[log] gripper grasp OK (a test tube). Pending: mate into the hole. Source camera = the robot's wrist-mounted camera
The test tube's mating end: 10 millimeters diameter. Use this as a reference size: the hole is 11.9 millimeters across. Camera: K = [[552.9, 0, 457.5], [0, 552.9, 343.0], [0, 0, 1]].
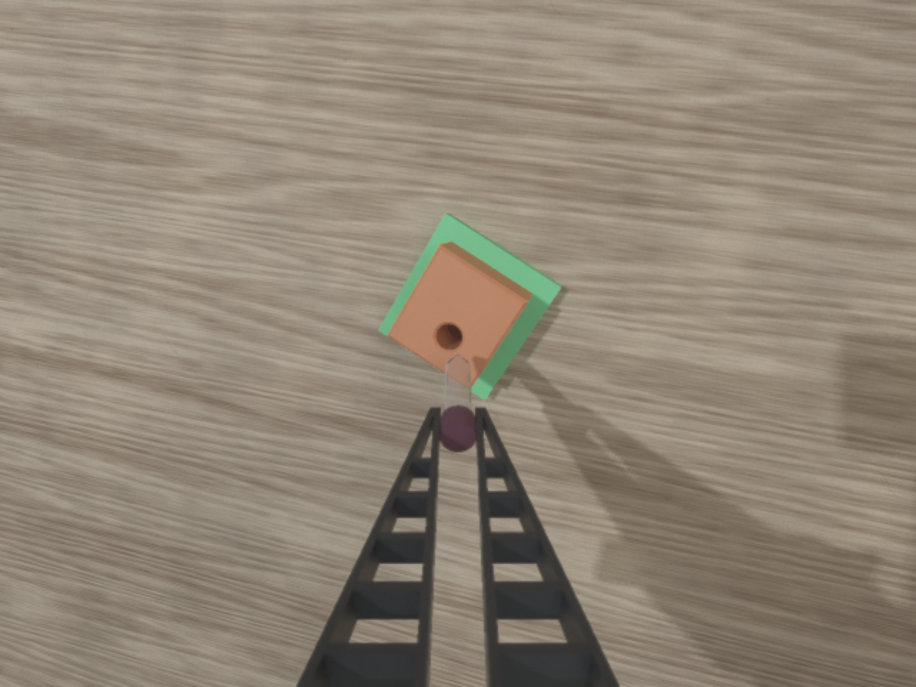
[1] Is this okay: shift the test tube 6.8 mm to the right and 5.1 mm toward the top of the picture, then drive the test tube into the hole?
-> No. That move goes the wrong way. Swing the test tube's rear end 11° to the left and 14° toward the top of the picture, pivoting on its tip. Move the test tube 6.8 mm to the left and 5.1 mm toward the top of the picture. Then slide it straight in.
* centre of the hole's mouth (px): (448, 337)
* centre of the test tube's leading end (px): (458, 356)
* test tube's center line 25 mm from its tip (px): (458, 389)
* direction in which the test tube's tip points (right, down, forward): [0.00, -0.47, 0.89]
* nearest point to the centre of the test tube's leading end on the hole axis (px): (442, 344)
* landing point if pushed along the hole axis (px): (463, 349)
